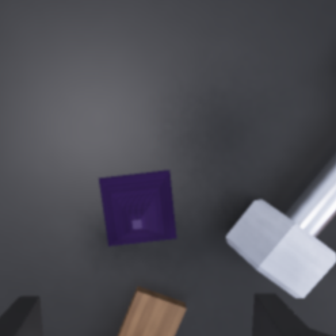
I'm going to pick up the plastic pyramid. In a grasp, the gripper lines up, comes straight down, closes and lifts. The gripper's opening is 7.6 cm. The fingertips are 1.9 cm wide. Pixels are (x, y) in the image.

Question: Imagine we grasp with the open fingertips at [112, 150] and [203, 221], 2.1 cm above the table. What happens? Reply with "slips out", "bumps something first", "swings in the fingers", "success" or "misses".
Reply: slips out
